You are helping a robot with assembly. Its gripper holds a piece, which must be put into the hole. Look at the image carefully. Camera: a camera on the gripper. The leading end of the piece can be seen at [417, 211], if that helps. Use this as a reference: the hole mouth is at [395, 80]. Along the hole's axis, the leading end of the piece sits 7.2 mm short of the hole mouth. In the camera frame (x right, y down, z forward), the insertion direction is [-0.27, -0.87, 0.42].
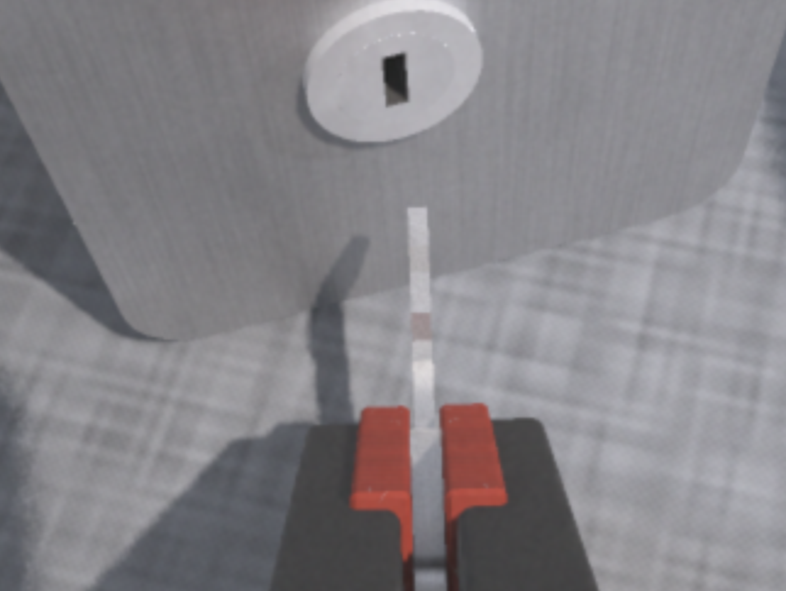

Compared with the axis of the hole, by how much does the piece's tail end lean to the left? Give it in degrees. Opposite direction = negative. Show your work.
Tip at [417, 211]
30 mm back along its center line: [425, 461]
If it were straight, that would be at [492, 433]
The difference has a component of 73.8 px to the left
At about 9.16 px/mm, that's 73.8 / 9.16 = 8.1 mm
Its tail end leans asin(8.1 / 30) = 16° that way, so its tip points to the right
So: +16

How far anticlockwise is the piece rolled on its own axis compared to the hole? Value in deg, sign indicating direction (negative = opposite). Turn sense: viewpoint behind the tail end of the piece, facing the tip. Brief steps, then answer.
Across its tip, its midline runs from [408, 211] to [426, 210]
Matched to the hole, that would run from [408, 211] to [426, 210]
So it's rolled about 0°
So: 0

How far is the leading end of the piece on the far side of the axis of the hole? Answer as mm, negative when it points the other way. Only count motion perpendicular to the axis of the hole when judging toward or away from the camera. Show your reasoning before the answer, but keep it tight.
Tip at [417, 211], hole at [395, 80]
Gap along the axis ≈ 7.2 mm
Pushed straight in, it lands at [401, 163]
Its miss has a component of 80.3 px further from the camera
Scale that way ≈ 5.59 px/mm
Offset = 80.3 / 5.59 = 14.4 mm
So: +14.4

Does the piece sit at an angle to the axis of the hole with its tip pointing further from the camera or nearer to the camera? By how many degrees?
9° nearer
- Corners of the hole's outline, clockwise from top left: [381, 57], [405, 51], [409, 101], [386, 107]
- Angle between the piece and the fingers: 57°
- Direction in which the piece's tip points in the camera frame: [-0.03, -0.97, 0.24]
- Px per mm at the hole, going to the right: 9.2
